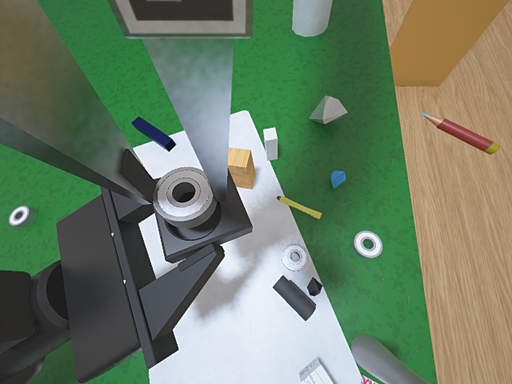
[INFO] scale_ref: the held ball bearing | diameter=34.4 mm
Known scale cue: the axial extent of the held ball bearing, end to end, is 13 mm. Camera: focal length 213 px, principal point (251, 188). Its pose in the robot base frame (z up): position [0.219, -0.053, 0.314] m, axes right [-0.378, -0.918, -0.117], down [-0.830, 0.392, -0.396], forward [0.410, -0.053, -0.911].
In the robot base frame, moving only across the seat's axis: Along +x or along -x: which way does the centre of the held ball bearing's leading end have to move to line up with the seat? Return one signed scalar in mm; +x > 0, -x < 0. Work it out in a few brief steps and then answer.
Move right ≈ 1.5 mm, along [-0.38, -0.92, -0.13]
Move down in the image ≈ 4.0 mm, along [-0.93, 0.38, 0.05]
x: 1.5 × -0.38 + 4.0 × -0.93 = -4.3 mm
Answer: -4.3

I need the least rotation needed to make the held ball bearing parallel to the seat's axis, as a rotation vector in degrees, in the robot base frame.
[-1, 0, 0]

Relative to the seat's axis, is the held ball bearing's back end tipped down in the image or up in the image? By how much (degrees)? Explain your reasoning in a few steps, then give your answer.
Leading end at (189, 201)
10 mm back along its center line: (185, 194)
If it were straight, that would be at (184, 194)
The difference has a component of 0.2 px up in the image
At about 1.58 px/mm, that's 0.2 / 1.58 = 0.1 mm
Its back end leans asin(0.1 / 10) = 1° that way, so its leading end points down in the image
Answer: Up, 1 deg

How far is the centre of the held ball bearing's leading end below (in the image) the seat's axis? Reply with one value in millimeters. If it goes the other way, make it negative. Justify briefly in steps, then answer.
Leading end at (189, 201), seat at (193, 211)
Gap along the axis ≈ 7.5 mm
Pushed straight in, it lands at (192, 205)
Its miss has a component of 5.8 px up in the image
Scale that way ≈ 1.46 px/mm
Offset = 5.8 / 1.46 = 4.0 mm
Answer: -4.0

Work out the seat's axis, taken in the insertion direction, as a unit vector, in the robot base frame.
[0.01, 0.14, -0.99]

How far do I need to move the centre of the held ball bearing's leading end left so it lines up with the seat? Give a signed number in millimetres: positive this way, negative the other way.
-1.5

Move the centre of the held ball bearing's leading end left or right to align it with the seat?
Right
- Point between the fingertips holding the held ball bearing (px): (186, 193)
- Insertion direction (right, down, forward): [-0.01, 0.44, 0.90]
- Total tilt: 1 deg
